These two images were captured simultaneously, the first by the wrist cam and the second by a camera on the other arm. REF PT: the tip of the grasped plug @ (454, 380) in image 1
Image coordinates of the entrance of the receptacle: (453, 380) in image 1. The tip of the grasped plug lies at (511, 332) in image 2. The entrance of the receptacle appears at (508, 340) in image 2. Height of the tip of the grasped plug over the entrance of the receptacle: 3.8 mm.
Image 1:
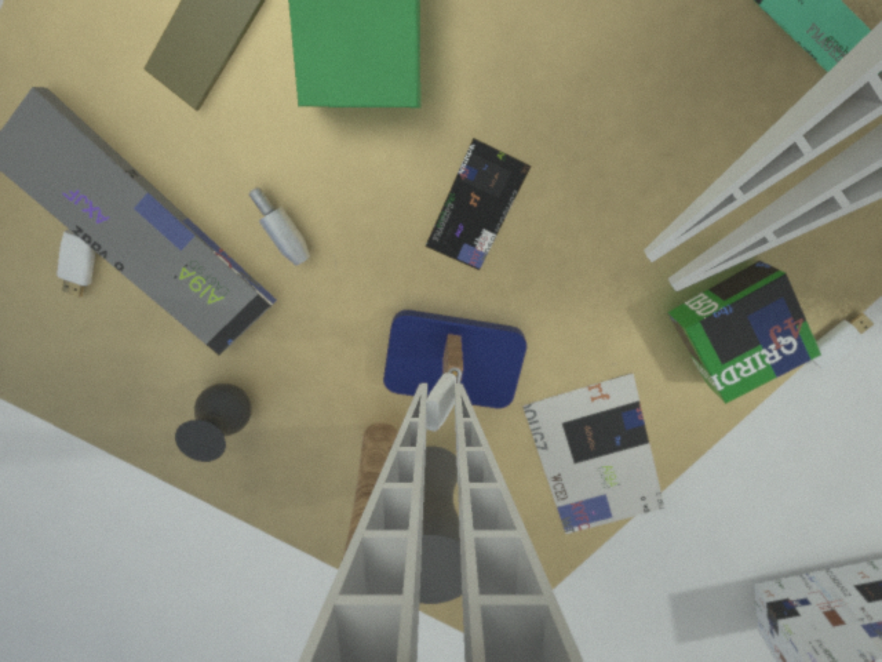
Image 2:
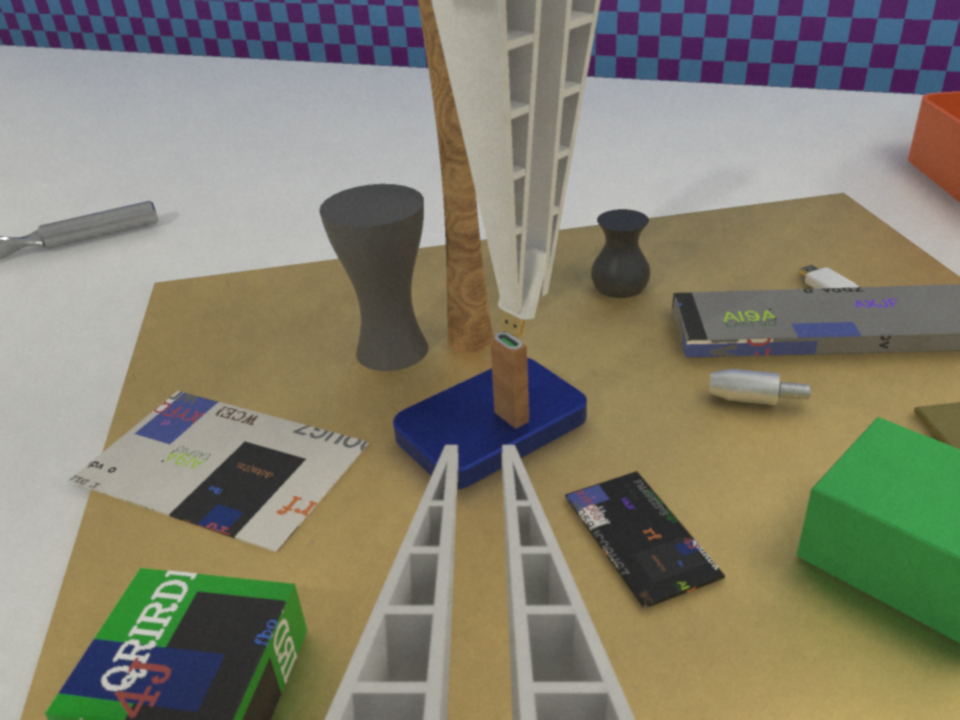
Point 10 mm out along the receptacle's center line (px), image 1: (453, 393)
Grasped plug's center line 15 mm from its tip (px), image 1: (443, 398)
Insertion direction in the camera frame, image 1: [0.00, -0.39, 0.92]
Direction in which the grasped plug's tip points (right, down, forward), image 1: [0.29, -0.33, 0.90]
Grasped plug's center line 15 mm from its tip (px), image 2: (520, 288)
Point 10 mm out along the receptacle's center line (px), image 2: (507, 313)
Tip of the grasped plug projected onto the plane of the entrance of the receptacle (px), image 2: (511, 343)
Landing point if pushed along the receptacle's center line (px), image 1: (454, 376)
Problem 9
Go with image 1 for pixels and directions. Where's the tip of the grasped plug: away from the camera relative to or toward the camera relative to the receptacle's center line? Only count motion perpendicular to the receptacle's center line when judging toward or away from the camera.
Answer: Toward
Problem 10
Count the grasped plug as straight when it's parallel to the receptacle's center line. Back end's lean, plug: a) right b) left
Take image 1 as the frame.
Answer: b
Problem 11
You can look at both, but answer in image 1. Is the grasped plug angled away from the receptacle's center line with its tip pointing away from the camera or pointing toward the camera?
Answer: Away
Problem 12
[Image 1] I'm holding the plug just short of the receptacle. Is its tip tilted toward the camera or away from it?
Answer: Away from the camera.
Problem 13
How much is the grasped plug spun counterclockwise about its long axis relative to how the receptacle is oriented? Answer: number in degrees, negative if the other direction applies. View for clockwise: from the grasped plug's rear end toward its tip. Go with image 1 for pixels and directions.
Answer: 10
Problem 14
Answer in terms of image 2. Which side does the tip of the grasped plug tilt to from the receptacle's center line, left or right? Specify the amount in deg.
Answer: 14 deg left
